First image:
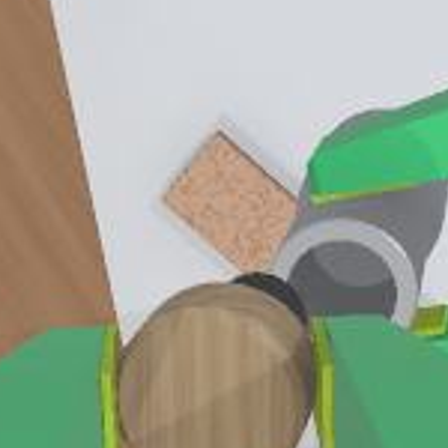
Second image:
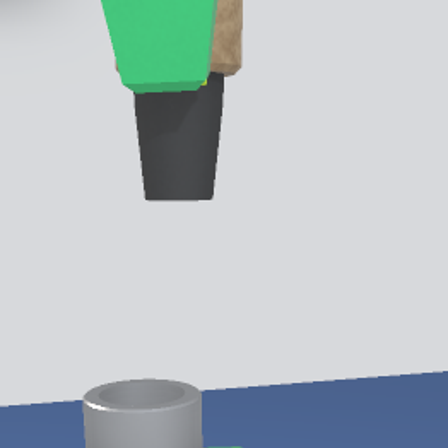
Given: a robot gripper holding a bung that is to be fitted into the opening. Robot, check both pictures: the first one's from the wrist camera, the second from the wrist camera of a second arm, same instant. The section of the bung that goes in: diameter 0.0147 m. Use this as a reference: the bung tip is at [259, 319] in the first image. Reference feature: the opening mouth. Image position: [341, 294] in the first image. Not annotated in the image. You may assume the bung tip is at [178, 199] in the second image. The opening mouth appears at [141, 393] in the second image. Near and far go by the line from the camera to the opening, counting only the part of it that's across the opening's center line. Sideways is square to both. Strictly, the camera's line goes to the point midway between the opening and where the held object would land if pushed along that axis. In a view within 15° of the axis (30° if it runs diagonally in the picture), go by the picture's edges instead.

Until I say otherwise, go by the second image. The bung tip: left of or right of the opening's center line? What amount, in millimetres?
right, 7.5 mm

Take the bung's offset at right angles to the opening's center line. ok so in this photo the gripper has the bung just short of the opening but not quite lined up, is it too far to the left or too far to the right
too far to the right

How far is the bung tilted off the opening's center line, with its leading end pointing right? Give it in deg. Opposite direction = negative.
-1

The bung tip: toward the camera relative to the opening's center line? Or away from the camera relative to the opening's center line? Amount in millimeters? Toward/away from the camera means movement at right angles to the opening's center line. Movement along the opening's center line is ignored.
away, 5.3 mm
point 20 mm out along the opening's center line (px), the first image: [325, 339]
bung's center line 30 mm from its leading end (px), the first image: [207, 403]
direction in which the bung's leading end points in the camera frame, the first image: [0.19, -0.35, 0.92]
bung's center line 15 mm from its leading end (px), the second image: [178, 103]
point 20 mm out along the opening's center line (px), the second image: [137, 279]
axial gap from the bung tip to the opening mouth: 32.5 mm
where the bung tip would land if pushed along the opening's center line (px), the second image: [183, 384]
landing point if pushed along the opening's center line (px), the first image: [294, 247]

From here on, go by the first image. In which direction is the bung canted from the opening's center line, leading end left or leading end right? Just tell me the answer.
right

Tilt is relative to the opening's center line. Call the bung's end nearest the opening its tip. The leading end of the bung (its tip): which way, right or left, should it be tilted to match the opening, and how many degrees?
Left, 2°
